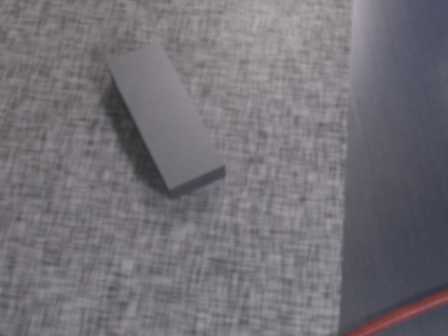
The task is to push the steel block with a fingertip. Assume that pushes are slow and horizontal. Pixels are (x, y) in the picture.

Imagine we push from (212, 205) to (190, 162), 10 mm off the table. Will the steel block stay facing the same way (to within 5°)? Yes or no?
Yes
